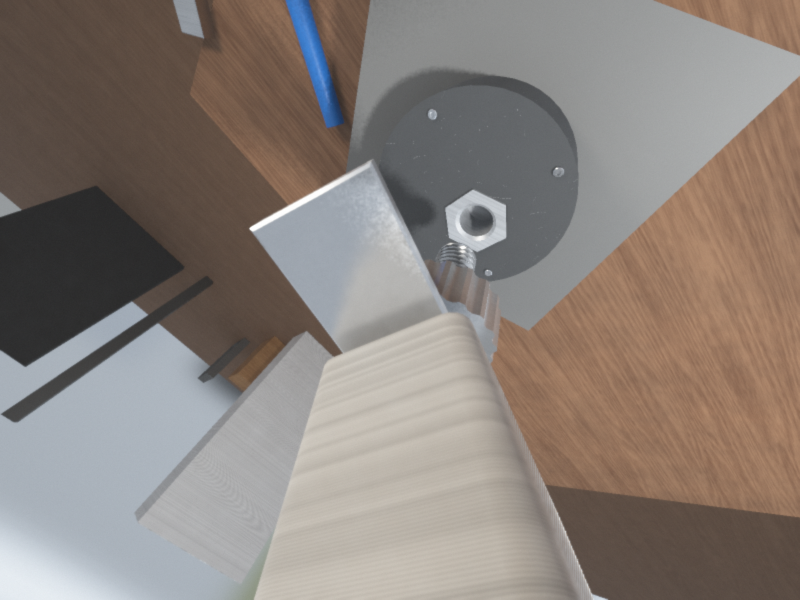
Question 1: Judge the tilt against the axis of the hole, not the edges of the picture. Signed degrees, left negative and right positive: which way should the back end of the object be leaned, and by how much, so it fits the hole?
-6°
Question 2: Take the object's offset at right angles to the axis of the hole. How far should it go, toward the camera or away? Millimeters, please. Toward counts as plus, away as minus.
-1 mm
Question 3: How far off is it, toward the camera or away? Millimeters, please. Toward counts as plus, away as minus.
+1 mm
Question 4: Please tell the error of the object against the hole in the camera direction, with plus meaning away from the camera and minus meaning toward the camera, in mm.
-1 mm
